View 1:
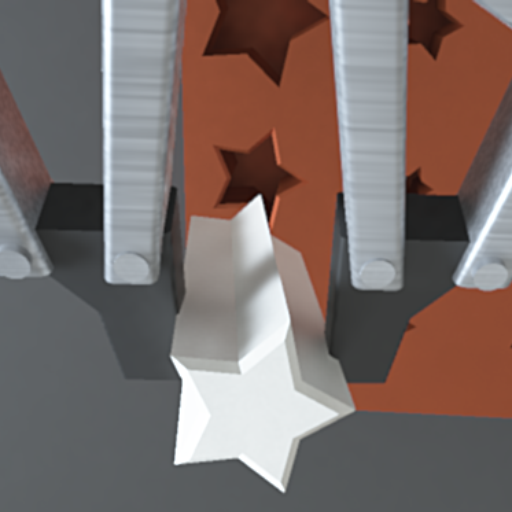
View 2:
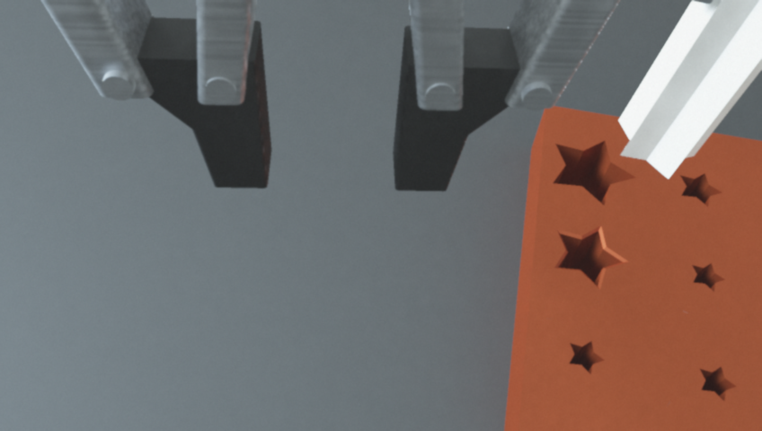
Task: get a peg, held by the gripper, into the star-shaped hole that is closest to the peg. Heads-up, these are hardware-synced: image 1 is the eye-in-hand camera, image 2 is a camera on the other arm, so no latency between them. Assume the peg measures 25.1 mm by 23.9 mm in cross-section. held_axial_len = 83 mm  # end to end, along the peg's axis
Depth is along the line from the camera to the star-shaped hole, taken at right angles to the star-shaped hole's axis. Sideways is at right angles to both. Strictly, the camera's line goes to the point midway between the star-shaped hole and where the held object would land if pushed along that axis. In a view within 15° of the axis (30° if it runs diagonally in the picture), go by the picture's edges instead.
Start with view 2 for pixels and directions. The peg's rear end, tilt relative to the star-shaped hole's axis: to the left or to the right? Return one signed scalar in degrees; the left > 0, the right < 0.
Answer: -5
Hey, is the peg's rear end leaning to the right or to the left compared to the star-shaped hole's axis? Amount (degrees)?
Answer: right, 5°
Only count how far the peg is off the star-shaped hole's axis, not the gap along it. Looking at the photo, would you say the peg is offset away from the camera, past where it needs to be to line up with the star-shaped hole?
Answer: No
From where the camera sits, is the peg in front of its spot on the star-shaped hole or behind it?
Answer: in front
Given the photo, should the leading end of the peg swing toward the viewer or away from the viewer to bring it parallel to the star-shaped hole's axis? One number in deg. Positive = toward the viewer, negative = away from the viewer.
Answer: -5
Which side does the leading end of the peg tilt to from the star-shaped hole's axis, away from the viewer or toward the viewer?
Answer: toward
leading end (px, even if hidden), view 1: (240, 250)
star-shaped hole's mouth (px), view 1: (256, 179)
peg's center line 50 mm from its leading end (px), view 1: (248, 327)
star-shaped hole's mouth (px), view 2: (588, 254)
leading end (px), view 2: (650, 148)
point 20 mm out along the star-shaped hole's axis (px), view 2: (603, 225)
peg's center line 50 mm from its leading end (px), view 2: (743, 16)
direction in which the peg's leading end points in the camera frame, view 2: [-0.16, 0.59, 0.79]
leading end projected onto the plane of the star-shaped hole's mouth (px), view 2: (591, 257)
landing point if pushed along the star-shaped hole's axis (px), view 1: (260, 184)
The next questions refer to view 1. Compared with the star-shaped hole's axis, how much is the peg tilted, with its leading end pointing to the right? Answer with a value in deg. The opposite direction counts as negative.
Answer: -7
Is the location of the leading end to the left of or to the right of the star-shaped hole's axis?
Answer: right
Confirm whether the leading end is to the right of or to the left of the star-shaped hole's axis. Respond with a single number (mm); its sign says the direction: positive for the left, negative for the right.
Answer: -1.2
